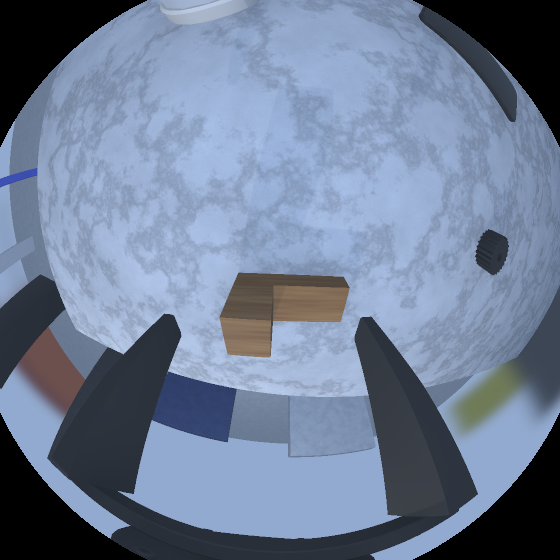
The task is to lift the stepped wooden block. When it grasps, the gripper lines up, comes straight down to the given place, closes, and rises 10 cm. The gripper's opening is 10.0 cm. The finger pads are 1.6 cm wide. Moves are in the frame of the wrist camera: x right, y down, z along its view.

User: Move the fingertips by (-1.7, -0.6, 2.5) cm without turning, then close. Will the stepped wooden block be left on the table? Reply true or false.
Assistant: false

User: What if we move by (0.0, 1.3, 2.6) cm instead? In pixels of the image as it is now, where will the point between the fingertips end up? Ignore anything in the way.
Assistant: (267, 339)
